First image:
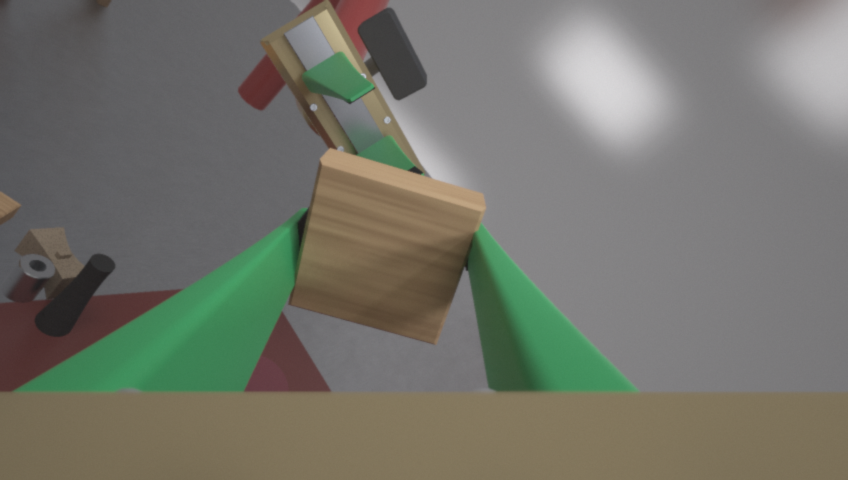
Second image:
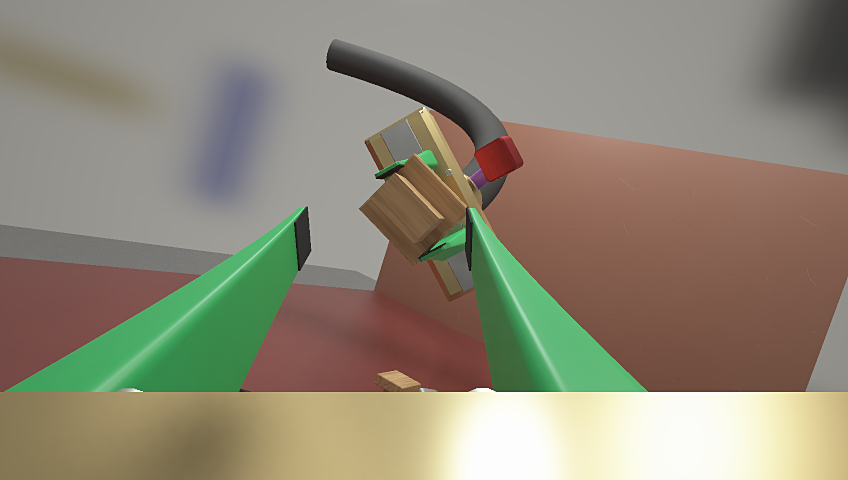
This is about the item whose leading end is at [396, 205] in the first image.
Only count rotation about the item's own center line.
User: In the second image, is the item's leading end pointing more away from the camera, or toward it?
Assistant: toward
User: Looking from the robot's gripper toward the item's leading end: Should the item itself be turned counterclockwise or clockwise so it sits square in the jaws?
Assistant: counterclockwise
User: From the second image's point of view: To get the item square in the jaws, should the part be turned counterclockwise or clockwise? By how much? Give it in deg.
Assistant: 16 degrees clockwise
